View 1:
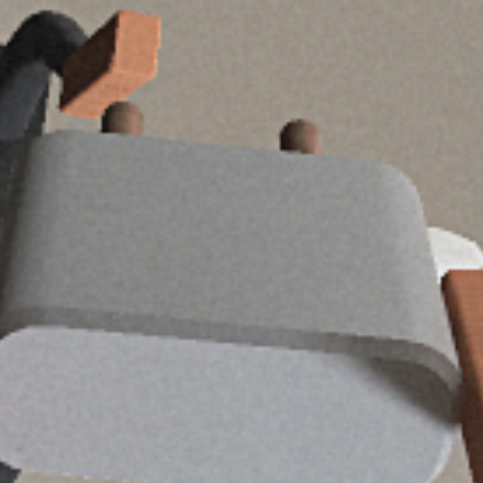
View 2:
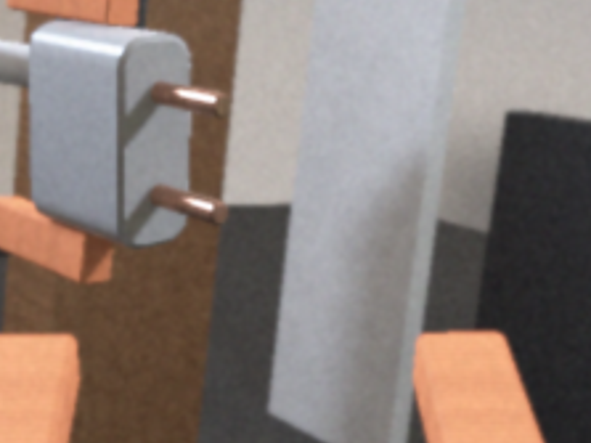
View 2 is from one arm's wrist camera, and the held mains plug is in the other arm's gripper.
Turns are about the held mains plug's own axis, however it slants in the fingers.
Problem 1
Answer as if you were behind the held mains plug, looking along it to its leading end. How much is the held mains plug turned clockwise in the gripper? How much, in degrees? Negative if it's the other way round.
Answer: +7
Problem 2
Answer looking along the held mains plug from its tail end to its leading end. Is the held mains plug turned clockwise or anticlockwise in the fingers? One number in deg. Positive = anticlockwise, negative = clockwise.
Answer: -7
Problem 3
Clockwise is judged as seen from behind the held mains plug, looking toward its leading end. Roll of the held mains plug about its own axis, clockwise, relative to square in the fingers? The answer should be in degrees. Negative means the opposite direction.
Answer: +7
